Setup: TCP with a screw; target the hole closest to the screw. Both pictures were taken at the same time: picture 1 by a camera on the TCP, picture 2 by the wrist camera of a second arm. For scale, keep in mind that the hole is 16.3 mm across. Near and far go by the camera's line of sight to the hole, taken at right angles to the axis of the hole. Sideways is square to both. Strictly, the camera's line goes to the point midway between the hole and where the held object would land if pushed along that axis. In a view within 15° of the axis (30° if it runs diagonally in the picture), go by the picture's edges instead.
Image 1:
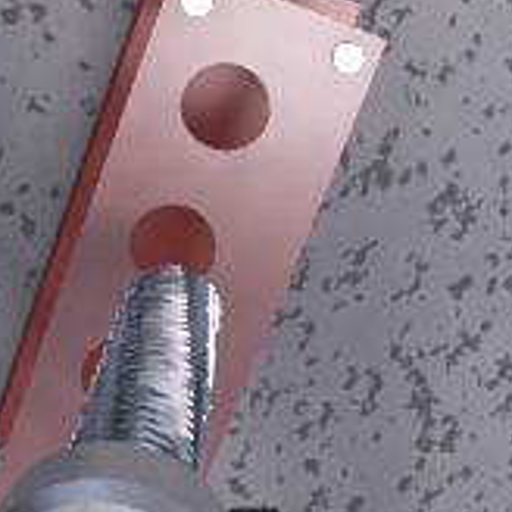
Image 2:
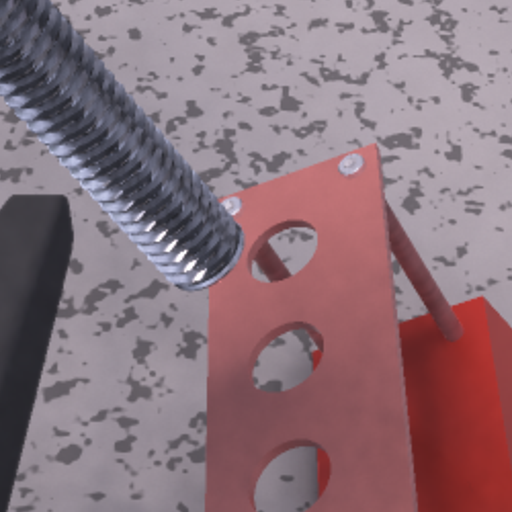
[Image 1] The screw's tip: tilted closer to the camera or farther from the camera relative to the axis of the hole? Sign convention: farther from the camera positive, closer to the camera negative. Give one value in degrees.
2
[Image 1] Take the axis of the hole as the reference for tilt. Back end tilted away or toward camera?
toward
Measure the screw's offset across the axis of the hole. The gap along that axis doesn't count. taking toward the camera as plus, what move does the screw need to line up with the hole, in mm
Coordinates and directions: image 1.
+2 mm
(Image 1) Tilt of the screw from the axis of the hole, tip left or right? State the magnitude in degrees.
Right, 3 degrees
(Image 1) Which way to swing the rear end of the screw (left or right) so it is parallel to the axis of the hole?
Right
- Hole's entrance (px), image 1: (172, 246)
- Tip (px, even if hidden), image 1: (171, 309)
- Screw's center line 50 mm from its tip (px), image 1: (145, 421)
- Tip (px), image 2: (208, 257)
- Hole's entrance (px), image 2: (285, 356)
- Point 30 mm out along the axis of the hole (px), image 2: (213, 262)
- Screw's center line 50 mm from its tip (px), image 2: (40, 66)
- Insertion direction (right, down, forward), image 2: [0.39, 0.64, 0.66]
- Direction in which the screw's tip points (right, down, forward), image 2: [0.45, 0.63, 0.64]
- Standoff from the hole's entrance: 33 mm
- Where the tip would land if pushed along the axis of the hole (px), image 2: (288, 361)
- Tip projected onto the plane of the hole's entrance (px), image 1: (172, 255)
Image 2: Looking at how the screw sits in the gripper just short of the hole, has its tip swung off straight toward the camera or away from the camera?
Its tip has swung 2° toward the camera.
